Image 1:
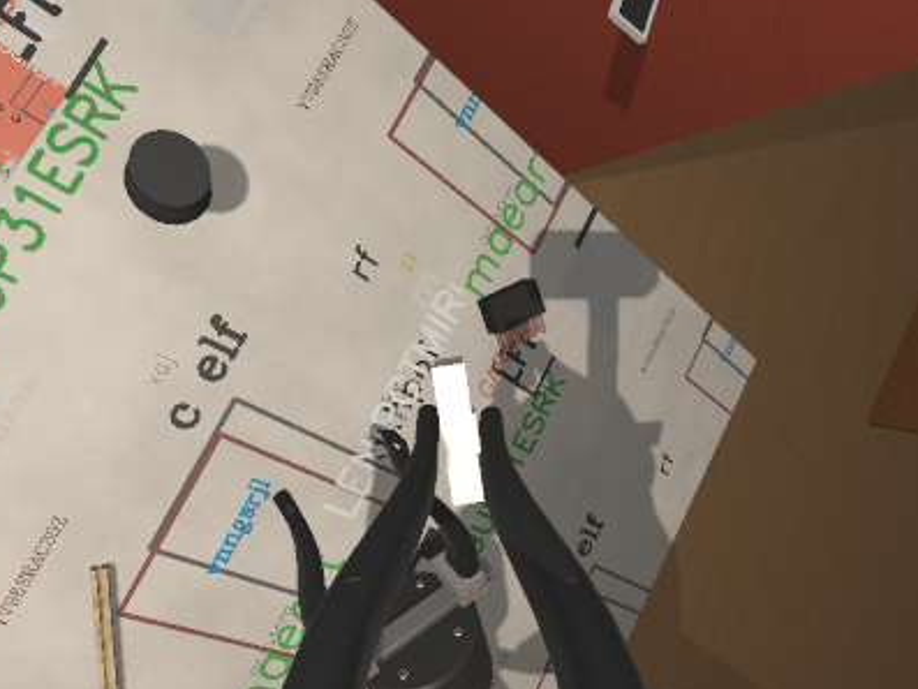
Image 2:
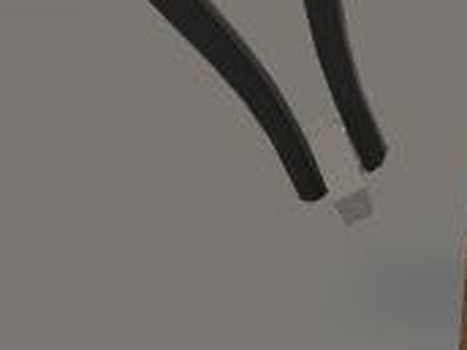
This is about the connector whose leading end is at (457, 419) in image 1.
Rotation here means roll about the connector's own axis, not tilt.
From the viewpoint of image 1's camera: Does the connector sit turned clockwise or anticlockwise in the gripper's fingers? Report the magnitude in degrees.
10.3° anticlockwise
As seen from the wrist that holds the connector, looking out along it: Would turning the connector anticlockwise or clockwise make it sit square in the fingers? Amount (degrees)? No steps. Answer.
10.3° clockwise
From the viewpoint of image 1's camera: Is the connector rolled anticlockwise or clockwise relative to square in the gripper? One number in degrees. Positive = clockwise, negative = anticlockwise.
-10.3
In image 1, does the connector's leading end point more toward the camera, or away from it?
Away
